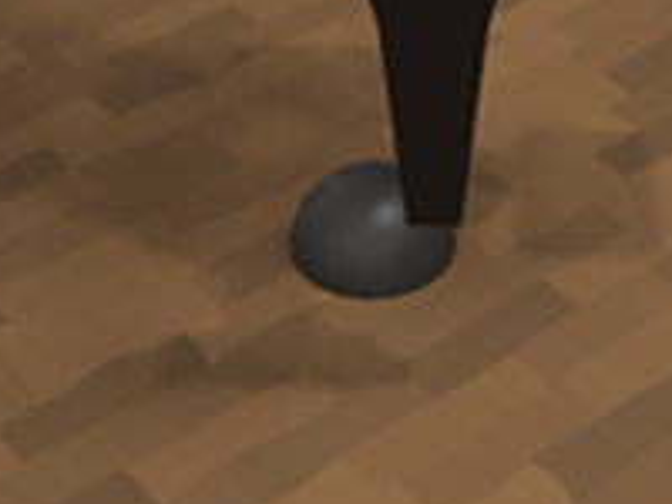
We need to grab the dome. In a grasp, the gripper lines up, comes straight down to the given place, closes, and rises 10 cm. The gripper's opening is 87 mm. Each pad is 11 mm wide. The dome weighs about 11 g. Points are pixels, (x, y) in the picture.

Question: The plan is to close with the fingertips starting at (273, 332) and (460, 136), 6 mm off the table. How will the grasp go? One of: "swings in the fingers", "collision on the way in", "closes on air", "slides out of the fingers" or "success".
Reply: success
